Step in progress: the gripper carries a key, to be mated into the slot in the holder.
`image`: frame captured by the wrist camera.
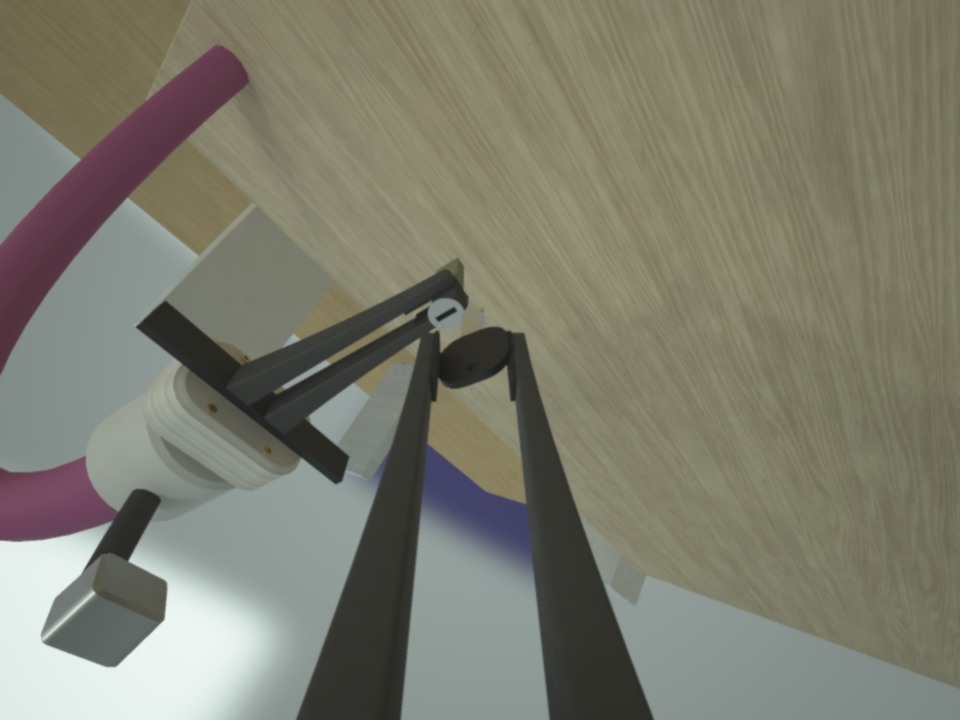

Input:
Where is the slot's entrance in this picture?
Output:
[446, 314]
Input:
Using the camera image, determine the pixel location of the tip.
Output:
[473, 307]
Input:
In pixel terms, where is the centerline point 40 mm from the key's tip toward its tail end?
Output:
[474, 369]
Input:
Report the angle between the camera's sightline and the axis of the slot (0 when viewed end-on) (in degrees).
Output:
30°
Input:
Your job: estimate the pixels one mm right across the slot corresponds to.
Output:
2.5
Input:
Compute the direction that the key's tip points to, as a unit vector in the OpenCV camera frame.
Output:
[-0.03, -0.60, 0.80]
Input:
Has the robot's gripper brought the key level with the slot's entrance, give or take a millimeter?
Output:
No
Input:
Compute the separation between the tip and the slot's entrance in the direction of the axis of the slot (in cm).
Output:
0.98 cm
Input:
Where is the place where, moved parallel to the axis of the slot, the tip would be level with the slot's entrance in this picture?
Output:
[473, 294]
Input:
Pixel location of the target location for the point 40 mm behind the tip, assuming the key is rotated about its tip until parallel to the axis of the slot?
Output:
[474, 369]
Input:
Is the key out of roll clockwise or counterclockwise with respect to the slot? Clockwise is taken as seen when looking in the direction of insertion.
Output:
Clockwise
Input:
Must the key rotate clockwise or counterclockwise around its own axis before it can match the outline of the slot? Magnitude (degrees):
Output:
Counterclockwise, 9°
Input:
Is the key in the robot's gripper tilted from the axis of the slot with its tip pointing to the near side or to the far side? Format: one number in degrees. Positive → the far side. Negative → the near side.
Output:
0
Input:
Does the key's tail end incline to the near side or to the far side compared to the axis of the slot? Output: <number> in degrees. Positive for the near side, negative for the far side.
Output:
0
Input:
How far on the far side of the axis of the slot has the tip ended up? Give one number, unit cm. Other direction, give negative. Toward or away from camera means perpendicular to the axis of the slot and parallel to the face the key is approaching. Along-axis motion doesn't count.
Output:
-0.95
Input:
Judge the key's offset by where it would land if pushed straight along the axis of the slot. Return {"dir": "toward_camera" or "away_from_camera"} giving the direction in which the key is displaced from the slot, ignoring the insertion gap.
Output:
{"dir": "toward_camera"}
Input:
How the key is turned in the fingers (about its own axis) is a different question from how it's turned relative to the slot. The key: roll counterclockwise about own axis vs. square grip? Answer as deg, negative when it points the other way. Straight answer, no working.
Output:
24
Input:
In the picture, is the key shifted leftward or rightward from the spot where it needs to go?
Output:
It's shifted rightward.
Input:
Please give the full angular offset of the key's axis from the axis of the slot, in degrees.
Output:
0°
